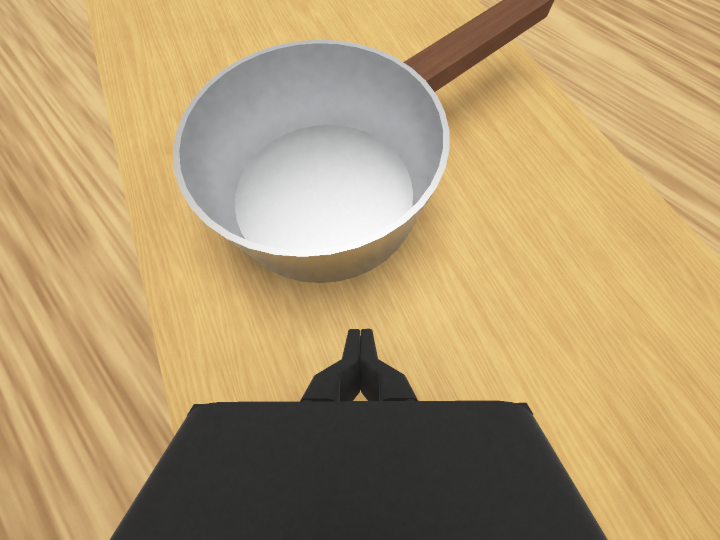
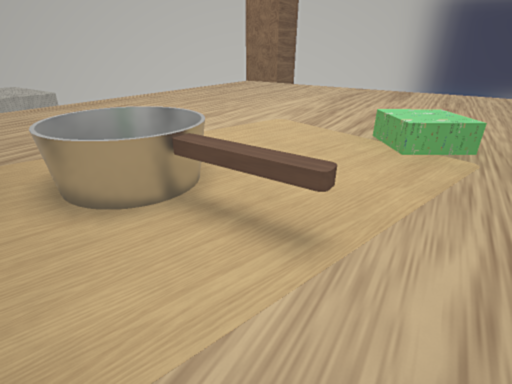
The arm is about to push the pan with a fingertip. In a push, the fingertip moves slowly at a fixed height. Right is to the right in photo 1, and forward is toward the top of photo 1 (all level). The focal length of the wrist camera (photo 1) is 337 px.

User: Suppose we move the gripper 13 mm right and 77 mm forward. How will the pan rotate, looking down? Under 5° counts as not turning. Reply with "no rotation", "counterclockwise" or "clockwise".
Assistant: counterclockwise

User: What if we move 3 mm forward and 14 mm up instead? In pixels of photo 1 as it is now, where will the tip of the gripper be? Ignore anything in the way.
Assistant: [360, 333]
